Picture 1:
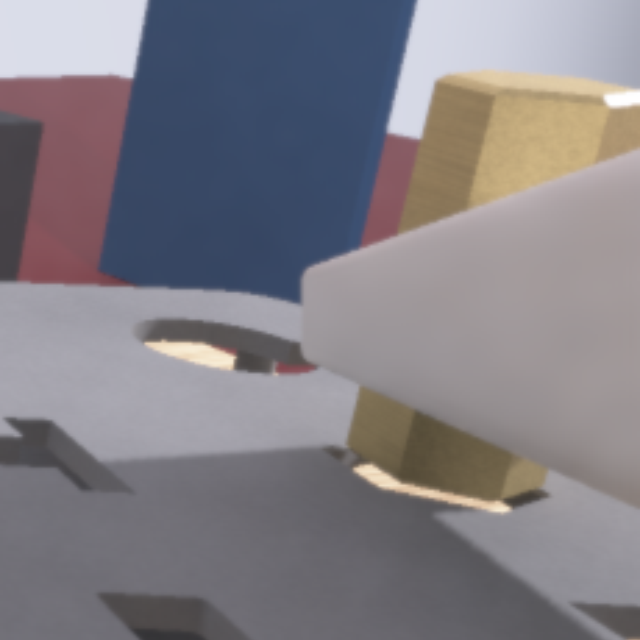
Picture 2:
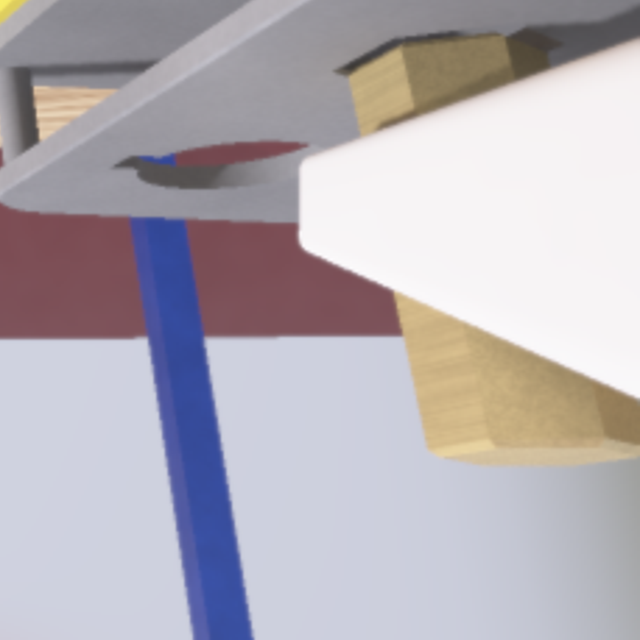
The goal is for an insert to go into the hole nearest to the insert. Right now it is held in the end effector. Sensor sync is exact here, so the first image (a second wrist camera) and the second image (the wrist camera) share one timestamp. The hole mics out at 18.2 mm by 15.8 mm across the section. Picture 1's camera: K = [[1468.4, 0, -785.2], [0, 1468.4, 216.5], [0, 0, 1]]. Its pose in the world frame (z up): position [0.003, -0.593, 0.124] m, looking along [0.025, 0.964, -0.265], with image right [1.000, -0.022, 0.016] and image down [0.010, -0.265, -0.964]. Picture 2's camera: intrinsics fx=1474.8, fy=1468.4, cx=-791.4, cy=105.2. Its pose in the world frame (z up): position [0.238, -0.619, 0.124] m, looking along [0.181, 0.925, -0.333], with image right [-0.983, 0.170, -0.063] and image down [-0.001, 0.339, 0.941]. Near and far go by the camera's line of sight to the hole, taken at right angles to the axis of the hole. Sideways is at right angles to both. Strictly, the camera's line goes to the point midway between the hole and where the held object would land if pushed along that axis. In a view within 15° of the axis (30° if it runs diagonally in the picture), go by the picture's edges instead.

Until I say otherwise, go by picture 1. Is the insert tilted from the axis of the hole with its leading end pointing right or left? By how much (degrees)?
0.3 deg left

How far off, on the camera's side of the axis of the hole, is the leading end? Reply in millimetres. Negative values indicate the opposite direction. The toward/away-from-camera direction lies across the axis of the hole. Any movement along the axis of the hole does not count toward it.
0

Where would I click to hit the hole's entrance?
(432, 471)

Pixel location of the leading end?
(440, 471)

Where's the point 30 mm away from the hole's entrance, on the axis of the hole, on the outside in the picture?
(502, 198)

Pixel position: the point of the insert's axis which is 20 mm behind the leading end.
(487, 292)

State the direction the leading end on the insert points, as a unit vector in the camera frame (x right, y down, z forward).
[-0.02, 0.96, 0.27]

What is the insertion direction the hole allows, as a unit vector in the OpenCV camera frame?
[-0.02, 0.96, 0.26]

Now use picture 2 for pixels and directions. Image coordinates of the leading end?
(443, 58)

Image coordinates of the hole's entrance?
(444, 58)

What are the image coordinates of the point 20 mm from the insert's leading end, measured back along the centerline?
(486, 240)

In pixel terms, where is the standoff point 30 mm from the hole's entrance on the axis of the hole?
(510, 336)

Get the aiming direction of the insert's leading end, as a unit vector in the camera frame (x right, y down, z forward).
[0.07, -0.94, 0.34]

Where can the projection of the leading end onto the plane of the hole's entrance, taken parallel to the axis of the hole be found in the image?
(443, 56)

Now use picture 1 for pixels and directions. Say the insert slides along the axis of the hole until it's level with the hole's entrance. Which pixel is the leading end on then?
(439, 472)
